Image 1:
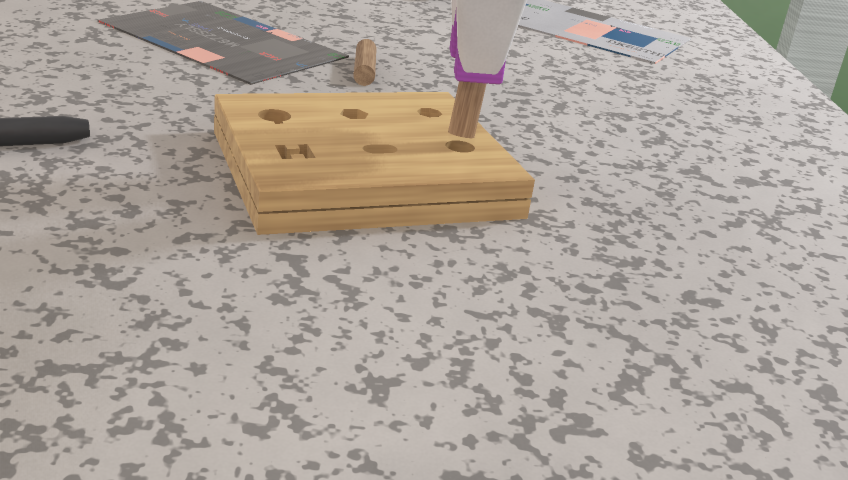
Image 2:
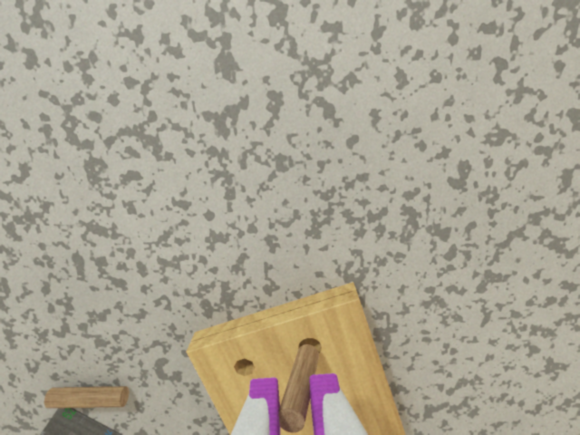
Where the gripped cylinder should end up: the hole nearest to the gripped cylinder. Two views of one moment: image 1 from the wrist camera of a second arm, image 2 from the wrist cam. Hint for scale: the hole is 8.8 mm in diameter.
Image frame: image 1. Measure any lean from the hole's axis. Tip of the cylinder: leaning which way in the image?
Left
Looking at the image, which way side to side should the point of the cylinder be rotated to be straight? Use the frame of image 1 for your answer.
Right
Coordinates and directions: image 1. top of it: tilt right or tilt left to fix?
left
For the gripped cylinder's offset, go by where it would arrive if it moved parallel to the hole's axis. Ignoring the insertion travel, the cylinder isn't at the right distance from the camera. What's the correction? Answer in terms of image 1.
Bring it closer to the camera.
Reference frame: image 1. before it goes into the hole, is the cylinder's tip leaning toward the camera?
yes
